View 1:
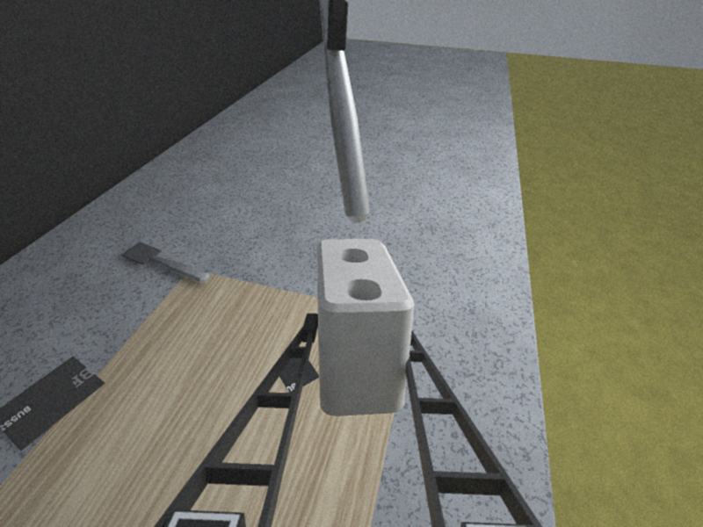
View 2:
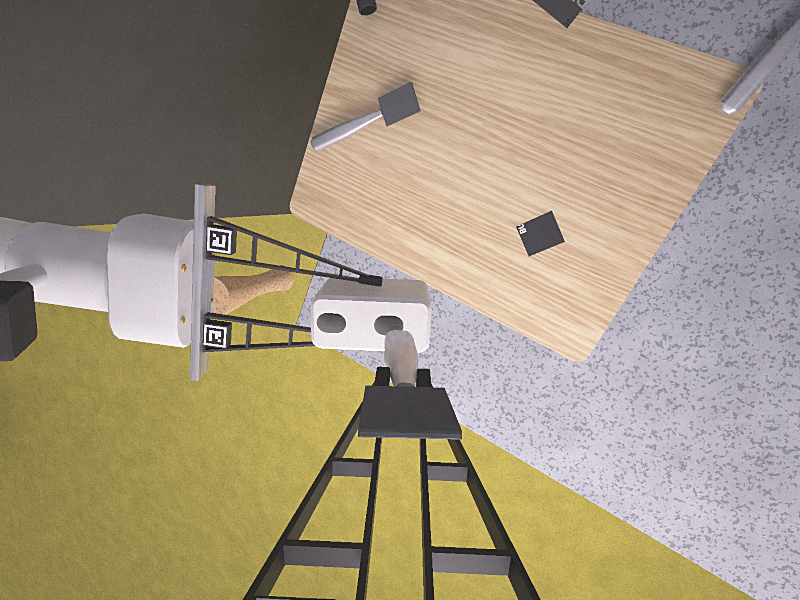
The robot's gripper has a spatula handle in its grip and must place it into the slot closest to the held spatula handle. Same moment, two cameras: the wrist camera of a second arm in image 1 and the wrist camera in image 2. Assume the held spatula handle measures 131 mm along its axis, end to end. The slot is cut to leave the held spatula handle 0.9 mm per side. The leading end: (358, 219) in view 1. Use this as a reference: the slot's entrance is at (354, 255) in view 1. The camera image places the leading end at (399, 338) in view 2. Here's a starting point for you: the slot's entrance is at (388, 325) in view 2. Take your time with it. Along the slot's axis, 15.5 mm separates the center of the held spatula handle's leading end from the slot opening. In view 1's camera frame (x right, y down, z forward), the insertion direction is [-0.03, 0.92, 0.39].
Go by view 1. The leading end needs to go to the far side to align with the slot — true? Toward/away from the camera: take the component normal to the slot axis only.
no

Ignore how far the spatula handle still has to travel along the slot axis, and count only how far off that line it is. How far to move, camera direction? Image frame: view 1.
7.1 mm toward the camera.

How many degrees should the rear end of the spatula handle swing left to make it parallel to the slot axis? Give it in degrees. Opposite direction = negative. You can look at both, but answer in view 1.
-10

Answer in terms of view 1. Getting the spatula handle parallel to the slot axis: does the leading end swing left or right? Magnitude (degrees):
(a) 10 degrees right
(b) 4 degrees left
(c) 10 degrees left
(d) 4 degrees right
c

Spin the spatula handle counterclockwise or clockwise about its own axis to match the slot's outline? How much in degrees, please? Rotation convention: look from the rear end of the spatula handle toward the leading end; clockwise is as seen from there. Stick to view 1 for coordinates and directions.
0 degrees

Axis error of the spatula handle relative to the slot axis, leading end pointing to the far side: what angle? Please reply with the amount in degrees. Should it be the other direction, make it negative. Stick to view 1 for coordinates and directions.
-1

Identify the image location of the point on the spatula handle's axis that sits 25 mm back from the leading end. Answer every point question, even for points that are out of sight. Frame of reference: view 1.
(350, 167)

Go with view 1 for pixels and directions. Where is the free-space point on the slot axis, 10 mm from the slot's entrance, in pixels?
(354, 235)

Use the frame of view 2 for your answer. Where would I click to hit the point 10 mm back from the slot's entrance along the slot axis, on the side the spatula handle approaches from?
(388, 331)

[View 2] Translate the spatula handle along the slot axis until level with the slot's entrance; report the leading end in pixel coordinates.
(399, 329)

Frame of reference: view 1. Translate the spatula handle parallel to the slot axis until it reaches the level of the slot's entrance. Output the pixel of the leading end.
(357, 250)
